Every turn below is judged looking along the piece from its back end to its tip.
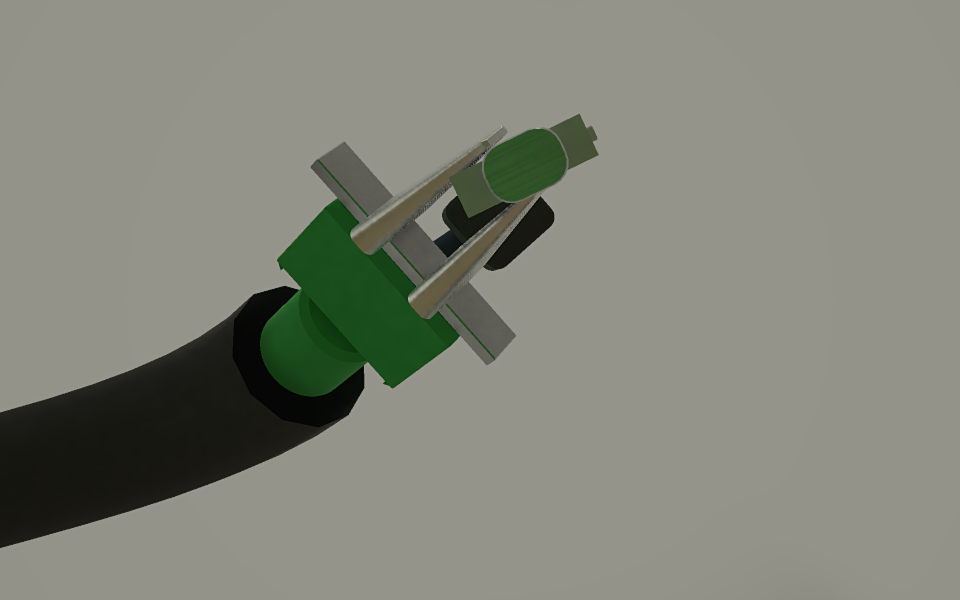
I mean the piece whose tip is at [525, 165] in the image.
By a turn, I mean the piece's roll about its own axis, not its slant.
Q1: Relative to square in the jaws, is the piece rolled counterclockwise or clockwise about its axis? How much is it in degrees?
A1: Counterclockwise, 16°
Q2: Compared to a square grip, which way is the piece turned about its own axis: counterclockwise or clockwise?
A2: Counterclockwise
